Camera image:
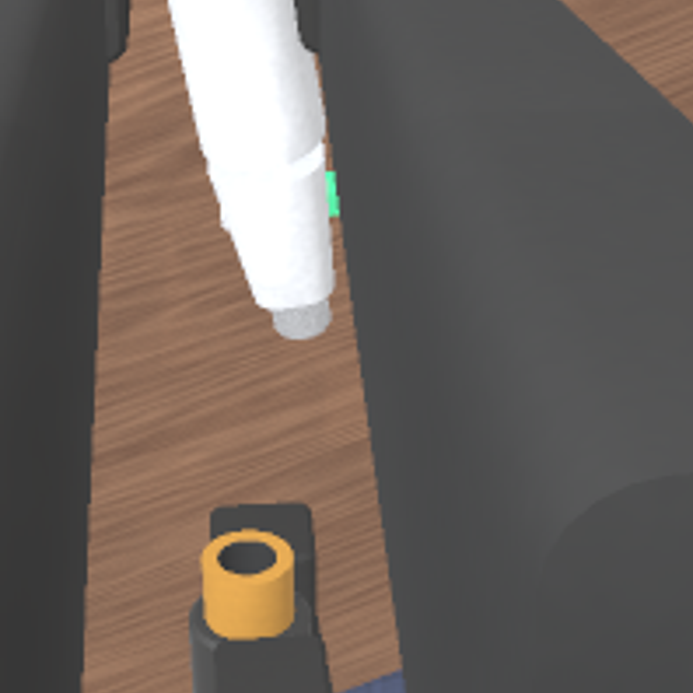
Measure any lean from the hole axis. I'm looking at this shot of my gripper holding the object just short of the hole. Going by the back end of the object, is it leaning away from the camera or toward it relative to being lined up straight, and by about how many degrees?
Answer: Toward the camera, 8°

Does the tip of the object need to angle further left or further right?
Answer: Further left

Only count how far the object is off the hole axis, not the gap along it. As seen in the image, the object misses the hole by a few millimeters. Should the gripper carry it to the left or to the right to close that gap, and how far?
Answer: To the left, 5.3 mm

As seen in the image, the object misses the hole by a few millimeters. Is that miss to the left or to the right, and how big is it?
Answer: To the right, 5.3 mm

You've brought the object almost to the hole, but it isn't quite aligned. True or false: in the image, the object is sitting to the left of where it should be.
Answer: False

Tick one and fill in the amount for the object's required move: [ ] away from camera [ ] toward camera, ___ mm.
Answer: Away from camera, 5.4 mm
